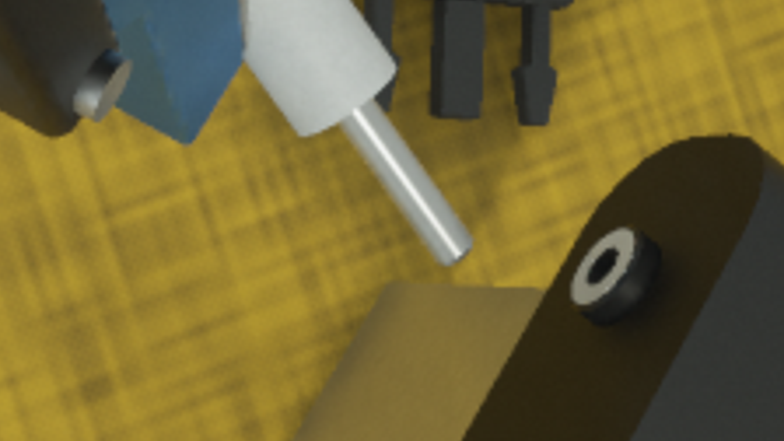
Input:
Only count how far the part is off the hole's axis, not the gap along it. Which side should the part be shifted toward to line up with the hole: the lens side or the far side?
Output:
the lens side

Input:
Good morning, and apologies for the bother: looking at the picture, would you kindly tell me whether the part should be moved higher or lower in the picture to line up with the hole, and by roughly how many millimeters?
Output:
Higher, by 7.2 mm

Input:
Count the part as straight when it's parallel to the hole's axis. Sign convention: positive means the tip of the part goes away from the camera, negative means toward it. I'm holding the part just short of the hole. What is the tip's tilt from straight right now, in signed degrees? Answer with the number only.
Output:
-3

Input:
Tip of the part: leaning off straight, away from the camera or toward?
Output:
Toward

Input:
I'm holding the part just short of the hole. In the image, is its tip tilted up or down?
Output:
Down

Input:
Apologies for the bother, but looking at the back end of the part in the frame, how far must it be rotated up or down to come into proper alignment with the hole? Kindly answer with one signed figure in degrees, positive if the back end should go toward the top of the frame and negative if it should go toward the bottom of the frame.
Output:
-17°
